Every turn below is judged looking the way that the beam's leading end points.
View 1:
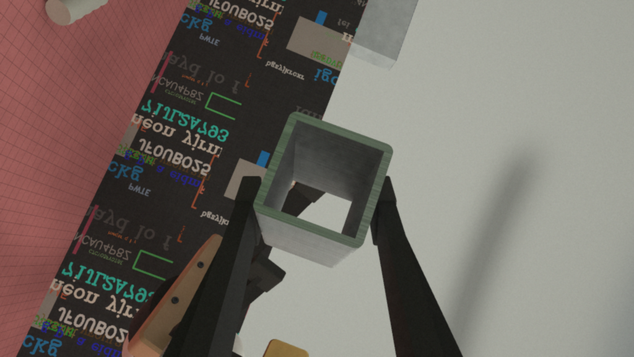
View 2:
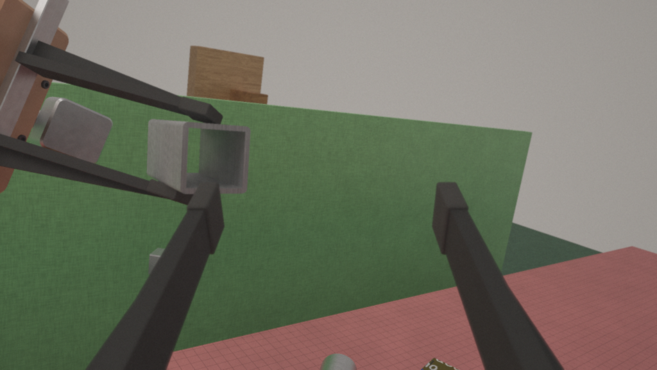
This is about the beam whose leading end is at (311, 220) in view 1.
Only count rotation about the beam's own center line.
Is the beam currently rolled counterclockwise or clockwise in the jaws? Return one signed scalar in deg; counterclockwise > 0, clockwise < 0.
-20
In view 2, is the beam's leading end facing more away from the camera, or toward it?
Toward
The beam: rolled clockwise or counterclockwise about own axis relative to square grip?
Clockwise
